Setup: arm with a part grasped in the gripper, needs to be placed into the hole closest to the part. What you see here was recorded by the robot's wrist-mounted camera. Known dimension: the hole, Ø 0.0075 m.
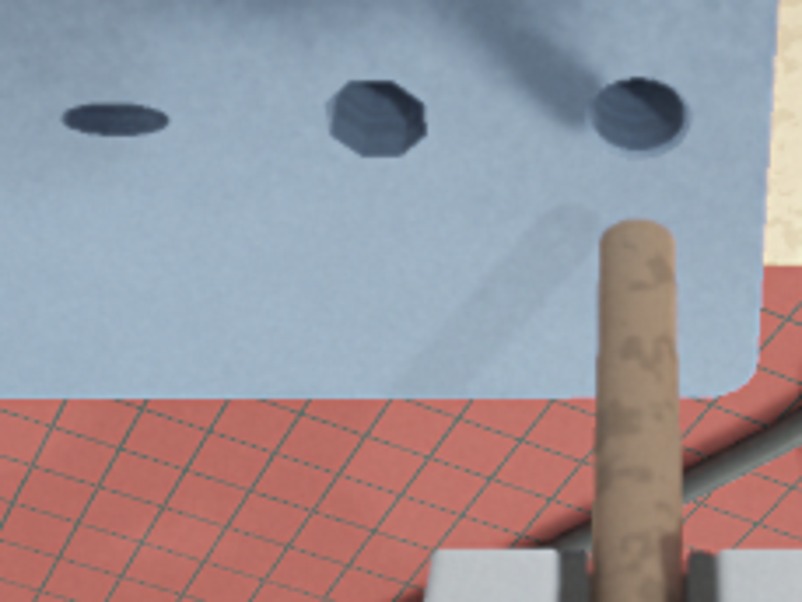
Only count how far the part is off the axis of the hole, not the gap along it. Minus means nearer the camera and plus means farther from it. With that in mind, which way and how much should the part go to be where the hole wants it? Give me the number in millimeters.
-4 mm
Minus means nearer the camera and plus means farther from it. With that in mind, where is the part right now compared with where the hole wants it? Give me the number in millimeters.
+4 mm
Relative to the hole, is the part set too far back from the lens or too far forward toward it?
Too far back from the lens, 4 mm.
